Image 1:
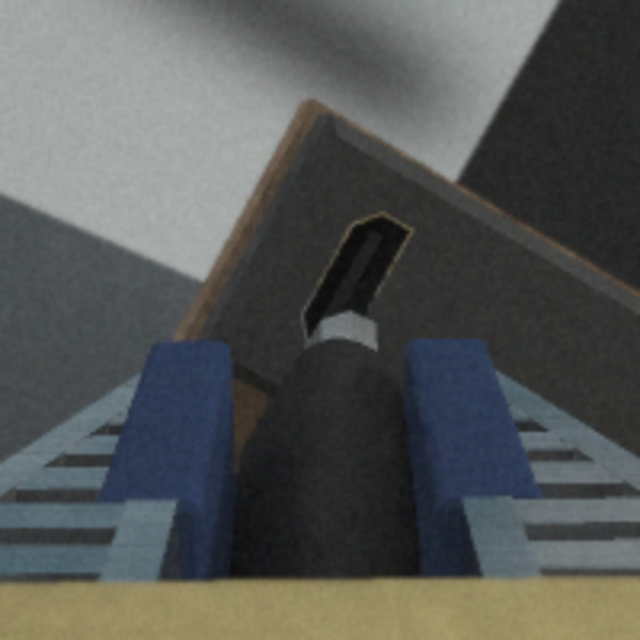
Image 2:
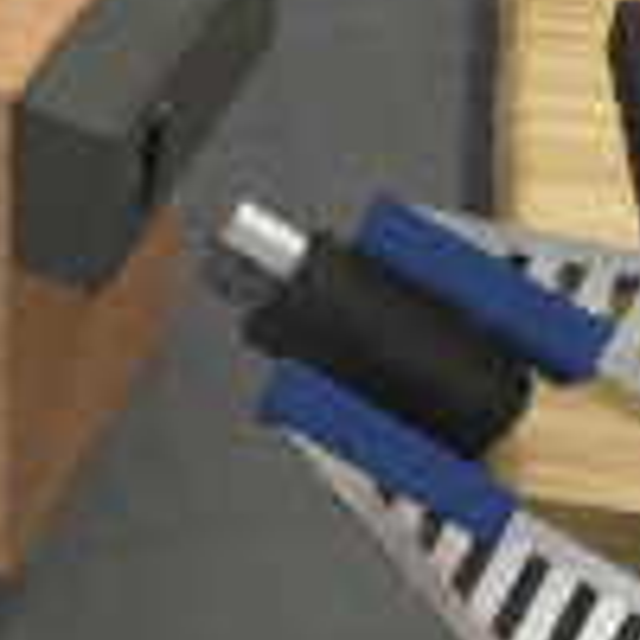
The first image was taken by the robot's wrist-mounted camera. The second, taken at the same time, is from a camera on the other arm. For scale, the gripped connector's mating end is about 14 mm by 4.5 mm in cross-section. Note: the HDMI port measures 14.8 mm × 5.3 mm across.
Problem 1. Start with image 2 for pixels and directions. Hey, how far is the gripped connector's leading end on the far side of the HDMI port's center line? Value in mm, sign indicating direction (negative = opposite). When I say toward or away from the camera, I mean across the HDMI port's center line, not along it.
+6.3
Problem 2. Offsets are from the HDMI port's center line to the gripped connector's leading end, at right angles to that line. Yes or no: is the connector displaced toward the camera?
No
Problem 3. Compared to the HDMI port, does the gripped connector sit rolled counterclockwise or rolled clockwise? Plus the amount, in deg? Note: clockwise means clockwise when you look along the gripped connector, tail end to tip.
Counterclockwise, 3.0 degrees
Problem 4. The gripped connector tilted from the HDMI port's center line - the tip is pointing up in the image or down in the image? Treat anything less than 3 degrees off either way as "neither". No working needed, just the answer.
Up
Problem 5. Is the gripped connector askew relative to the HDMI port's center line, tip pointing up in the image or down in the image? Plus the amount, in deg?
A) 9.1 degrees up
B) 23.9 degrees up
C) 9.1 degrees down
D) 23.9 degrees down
A
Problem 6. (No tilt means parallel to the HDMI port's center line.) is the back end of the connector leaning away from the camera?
yes
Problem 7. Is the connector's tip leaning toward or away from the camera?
It's leaning toward the camera.
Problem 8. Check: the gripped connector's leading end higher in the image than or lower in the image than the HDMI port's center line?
Lower
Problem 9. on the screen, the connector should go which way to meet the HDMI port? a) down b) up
b
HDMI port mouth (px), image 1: x=350, y=283
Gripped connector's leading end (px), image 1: x=317, y=369
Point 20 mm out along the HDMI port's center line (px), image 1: x=385, y=312
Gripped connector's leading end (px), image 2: x=210, y=241
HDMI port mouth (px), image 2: x=149, y=164
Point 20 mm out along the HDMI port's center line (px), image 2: x=314, y=231
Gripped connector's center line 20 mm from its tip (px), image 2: x=360, y=334
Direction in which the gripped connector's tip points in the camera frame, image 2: [-0.85, -0.53, -0.02]
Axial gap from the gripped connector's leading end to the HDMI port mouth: 8.4 mm
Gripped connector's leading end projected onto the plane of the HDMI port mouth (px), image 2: x=144, y=213
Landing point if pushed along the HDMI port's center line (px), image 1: x=308, y=353
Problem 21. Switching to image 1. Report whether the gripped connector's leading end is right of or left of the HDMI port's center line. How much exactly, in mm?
Left, 4.3 mm
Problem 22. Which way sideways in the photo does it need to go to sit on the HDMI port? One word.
right
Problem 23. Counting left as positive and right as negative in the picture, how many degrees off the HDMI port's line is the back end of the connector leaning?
6.1°
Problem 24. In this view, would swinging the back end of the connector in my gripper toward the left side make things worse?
Yes
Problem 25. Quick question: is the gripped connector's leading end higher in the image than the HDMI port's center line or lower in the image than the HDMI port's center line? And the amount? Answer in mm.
Lower, 7.0 mm
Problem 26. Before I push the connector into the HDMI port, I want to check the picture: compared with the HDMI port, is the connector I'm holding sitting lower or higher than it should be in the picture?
lower
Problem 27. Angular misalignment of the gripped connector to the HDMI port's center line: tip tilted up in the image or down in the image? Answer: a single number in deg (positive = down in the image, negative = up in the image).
-20.4
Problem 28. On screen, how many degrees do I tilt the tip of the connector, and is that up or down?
20.4°, down
